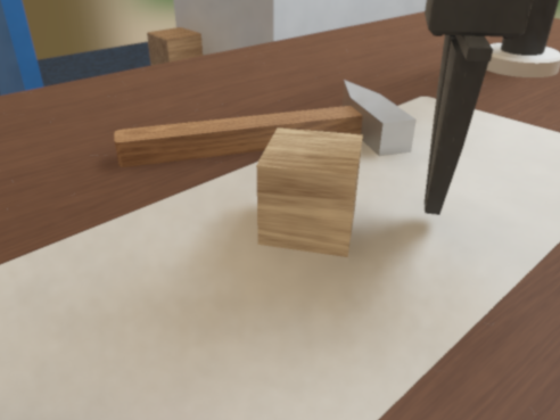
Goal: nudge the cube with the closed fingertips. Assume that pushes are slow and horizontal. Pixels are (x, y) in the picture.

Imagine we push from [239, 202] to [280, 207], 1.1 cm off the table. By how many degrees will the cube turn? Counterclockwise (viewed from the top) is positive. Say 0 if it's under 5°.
0
